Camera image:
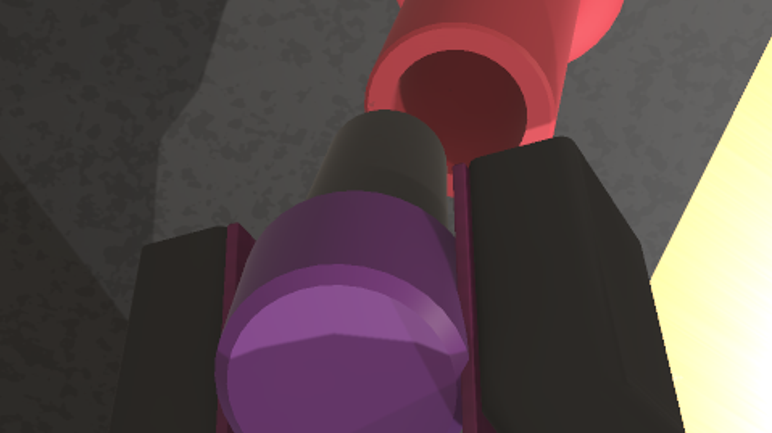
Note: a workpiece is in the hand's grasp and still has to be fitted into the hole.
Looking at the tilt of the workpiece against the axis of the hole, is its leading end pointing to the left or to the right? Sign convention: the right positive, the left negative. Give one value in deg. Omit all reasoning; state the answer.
-4.2
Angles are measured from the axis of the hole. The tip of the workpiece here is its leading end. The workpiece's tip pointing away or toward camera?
away
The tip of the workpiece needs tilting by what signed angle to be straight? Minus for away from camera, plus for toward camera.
+3.6°
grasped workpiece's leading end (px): [386, 165]
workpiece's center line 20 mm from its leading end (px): [364, 273]
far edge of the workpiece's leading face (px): [369, 216]
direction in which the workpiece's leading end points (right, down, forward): [0.09, -0.33, 0.94]
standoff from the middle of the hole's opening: 12.6 mm
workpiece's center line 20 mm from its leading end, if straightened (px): [341, 280]
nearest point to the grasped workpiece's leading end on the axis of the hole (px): [438, 173]
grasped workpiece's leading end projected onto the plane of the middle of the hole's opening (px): [410, 105]
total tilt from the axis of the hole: 5.6°
